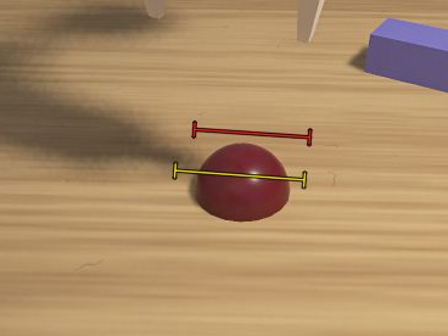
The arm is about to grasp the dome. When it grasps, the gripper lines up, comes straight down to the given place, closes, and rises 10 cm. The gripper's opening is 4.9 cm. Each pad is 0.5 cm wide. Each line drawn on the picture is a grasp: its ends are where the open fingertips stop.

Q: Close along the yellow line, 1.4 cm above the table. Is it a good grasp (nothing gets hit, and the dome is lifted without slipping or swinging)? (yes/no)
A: no
